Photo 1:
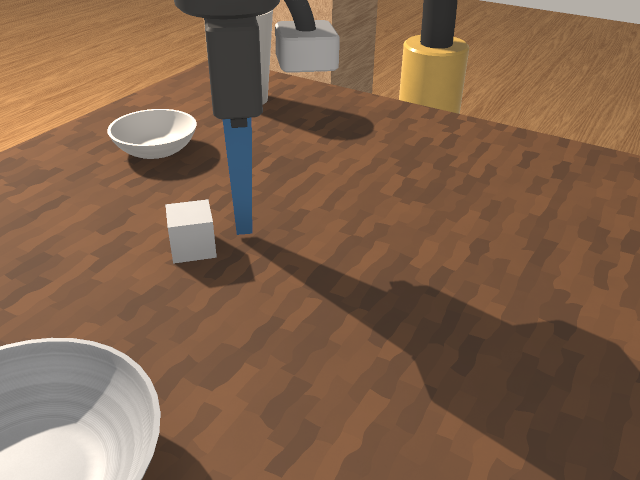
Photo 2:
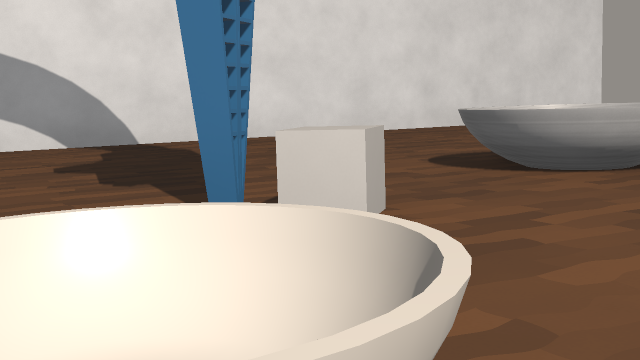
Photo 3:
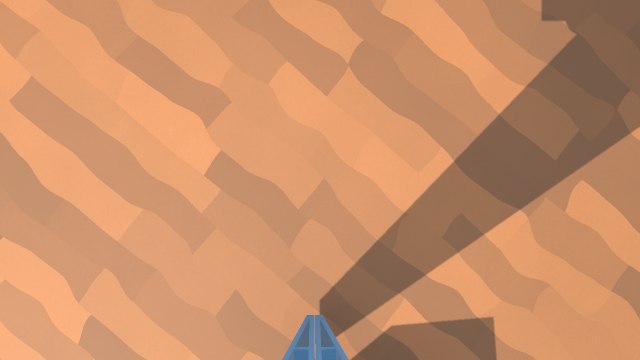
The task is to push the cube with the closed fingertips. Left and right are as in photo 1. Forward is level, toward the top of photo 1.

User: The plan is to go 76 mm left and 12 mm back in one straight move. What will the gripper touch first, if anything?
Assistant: The cube
